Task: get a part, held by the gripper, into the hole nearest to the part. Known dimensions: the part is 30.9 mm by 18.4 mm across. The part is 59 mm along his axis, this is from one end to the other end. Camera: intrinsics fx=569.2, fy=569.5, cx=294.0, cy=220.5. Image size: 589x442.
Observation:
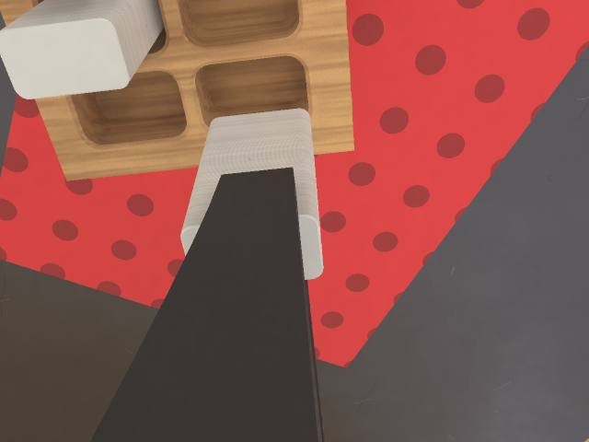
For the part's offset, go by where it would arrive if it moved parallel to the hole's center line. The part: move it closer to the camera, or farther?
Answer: Closer
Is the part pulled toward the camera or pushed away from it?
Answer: pushed
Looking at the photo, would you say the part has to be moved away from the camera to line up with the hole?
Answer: No
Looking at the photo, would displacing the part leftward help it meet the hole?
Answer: Yes
